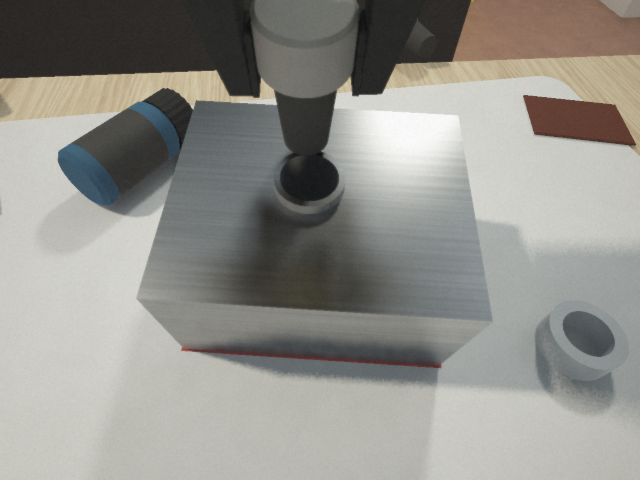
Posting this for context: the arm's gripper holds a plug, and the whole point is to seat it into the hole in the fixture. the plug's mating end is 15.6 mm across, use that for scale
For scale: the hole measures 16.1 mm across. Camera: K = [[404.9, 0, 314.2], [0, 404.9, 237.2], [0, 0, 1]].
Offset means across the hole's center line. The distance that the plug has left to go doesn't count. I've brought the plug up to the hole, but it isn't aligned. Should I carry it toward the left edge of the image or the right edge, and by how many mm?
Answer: The right edge, 1.1 mm
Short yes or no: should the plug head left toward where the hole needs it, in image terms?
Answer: No
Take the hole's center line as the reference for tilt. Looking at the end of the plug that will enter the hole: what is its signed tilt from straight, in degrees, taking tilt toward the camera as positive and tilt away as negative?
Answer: -5°
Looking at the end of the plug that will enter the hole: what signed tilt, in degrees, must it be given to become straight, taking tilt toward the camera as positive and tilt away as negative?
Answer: 5°
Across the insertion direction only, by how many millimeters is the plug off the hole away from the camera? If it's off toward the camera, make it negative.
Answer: +13.0 mm
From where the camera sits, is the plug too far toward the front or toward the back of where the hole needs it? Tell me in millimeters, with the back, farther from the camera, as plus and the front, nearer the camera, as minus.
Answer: +13.0 mm
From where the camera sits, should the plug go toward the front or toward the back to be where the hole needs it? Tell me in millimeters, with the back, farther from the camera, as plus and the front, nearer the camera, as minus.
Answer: -13.0 mm
